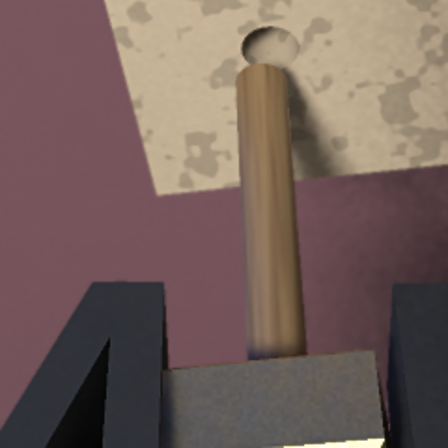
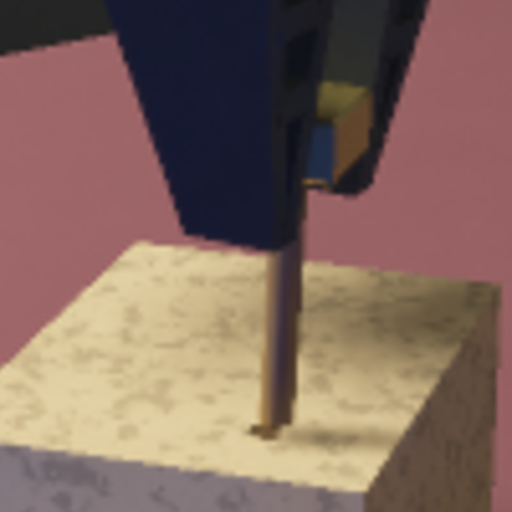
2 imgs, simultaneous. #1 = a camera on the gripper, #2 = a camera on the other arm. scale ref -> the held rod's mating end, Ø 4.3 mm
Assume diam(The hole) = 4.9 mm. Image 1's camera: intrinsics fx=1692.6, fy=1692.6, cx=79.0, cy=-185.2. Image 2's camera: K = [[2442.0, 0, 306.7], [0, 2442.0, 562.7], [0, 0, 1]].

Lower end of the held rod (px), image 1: (260,78)
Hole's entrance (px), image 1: (270,48)
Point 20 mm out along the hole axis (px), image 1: (278,228)
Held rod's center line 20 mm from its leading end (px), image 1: (272,272)
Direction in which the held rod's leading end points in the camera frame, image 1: [0.04, -0.59, 0.81]
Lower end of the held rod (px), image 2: (276,420)
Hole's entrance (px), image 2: (268,431)
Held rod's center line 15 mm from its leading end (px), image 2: (282,303)
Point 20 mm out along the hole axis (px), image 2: (267,274)
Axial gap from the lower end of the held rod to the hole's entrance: 2.0 mm
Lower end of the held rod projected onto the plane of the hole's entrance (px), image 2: (276,436)
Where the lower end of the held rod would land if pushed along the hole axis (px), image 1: (260,62)

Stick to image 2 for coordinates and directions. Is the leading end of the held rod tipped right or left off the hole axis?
Left

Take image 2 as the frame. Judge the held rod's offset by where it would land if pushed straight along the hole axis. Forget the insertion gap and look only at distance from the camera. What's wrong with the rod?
Too close to the camera.

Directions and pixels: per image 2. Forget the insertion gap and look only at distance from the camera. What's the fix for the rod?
Move it away from the camera.

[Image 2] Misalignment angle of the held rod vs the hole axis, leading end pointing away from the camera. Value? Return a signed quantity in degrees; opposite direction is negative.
0

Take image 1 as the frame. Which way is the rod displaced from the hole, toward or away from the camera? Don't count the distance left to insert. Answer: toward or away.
away

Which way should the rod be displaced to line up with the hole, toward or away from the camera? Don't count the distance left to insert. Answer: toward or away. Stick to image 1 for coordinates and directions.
toward
